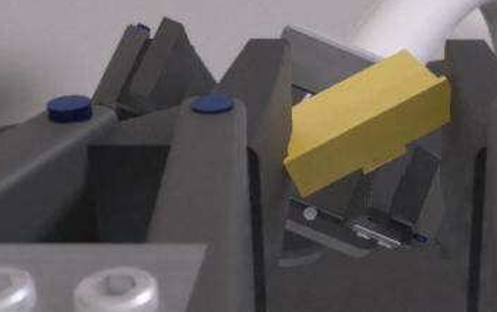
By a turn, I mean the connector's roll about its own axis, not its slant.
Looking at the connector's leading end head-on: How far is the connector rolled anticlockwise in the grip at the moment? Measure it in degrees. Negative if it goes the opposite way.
-26.7
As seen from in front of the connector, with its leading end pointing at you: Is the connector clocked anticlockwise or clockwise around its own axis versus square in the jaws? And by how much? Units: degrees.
26.7 deg clockwise
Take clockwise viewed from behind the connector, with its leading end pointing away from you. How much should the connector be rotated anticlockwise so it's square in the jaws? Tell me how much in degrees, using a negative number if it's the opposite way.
-26.7
